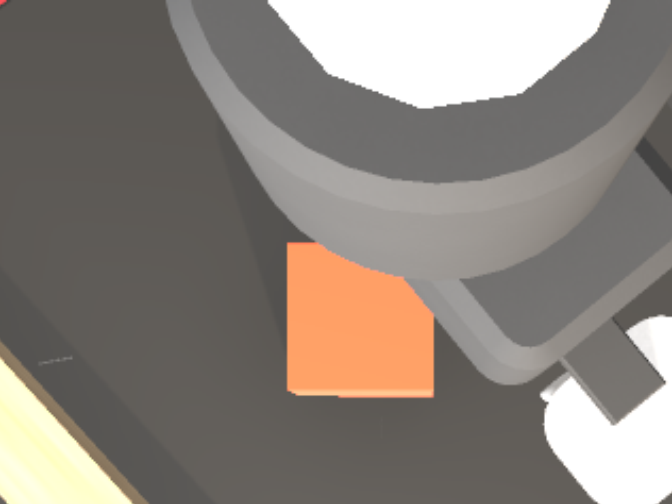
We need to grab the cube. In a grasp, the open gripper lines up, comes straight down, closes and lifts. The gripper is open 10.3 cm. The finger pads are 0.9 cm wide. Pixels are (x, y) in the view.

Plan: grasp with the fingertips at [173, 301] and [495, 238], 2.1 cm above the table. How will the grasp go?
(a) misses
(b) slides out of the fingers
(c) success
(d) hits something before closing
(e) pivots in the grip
c
